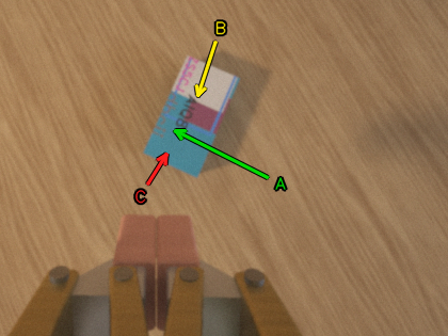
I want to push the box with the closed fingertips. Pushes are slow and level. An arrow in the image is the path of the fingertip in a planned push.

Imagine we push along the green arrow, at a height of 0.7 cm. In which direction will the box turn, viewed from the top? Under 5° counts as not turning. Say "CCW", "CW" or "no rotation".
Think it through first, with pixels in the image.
The push goes from (267, 177) to (175, 131).
In the image, it goes mostly left.
The center of mass is at (190, 117).
The push's line passes below the center of mass.
Pushing left, below the center of mass, turns it clockwise.
Answer: CW
